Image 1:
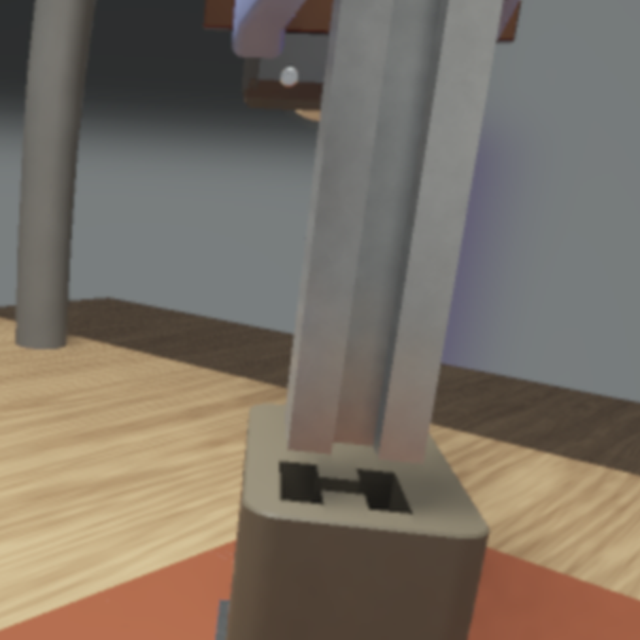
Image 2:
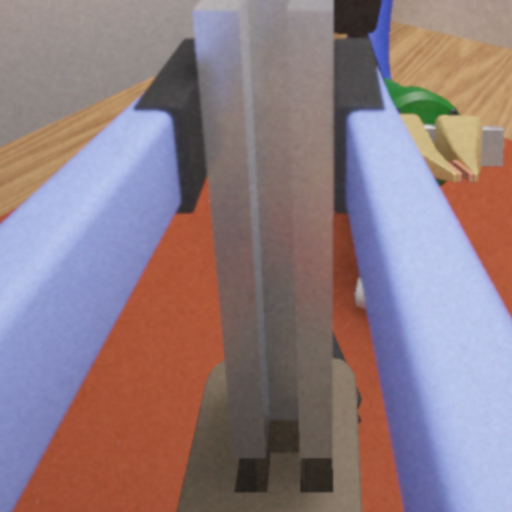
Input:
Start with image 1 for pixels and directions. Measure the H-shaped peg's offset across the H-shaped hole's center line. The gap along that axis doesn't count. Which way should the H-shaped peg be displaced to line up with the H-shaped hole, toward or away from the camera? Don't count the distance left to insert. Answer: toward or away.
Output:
away
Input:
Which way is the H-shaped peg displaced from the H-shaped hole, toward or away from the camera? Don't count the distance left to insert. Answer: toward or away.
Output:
toward
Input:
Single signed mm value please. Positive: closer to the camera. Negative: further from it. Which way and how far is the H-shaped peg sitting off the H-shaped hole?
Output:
1
